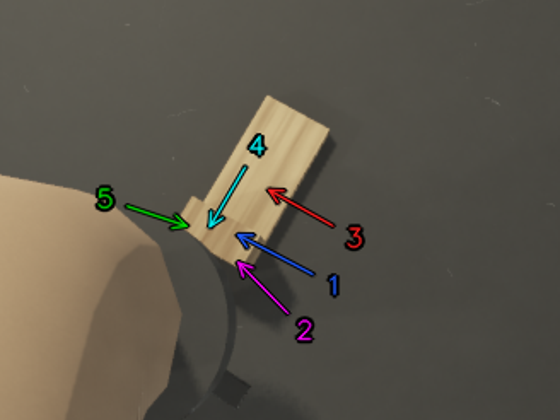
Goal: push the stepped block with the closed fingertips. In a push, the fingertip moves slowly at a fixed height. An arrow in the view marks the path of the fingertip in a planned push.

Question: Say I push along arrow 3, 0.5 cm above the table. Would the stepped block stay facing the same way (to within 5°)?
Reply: No
